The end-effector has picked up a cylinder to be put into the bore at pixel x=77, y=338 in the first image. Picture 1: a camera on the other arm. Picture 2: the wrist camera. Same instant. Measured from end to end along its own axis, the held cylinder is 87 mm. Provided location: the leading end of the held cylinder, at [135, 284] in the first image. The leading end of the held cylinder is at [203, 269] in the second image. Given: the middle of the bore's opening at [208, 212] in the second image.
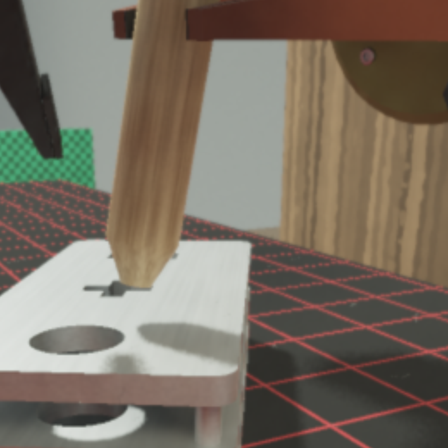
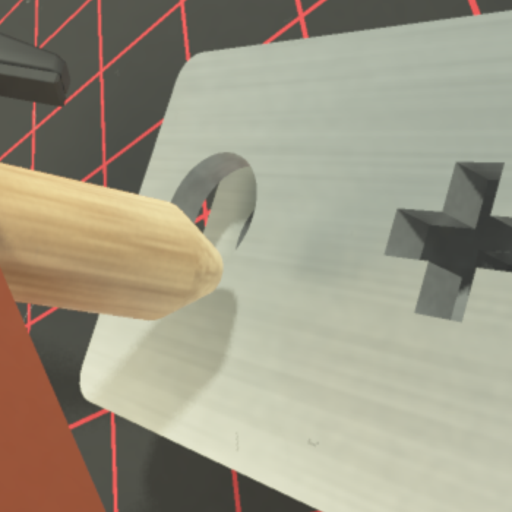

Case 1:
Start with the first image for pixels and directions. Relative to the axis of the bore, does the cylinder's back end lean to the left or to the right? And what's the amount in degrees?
right, 11°

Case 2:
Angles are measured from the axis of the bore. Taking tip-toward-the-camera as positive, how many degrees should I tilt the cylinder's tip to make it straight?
-4 degrees

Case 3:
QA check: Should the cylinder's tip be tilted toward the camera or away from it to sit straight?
The tip should be tilted 4° away from the camera.

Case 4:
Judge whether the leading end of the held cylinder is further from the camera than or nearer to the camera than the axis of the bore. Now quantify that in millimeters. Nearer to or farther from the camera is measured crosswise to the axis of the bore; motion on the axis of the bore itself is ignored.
further, 10.7 mm

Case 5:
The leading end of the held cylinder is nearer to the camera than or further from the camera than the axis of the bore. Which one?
further
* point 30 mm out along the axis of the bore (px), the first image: [66, 186]
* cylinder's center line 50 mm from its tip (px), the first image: [174, 31]
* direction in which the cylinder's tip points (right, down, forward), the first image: [-0.17, 0.94, 0.29]
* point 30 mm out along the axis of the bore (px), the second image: [47, 139]
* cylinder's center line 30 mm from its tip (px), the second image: [21, 235]
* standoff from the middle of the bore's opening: 8.3 mm
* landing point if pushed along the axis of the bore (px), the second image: [248, 288]
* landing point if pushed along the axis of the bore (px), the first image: [137, 321]

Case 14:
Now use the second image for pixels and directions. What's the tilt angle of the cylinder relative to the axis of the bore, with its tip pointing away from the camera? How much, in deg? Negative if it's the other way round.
8

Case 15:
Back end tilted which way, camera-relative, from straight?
Toward the camera.

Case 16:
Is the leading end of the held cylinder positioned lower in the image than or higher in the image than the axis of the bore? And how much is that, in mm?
lower, 7.7 mm

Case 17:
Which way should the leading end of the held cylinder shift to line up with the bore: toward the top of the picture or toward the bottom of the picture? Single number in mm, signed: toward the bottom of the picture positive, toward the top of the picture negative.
-7.7
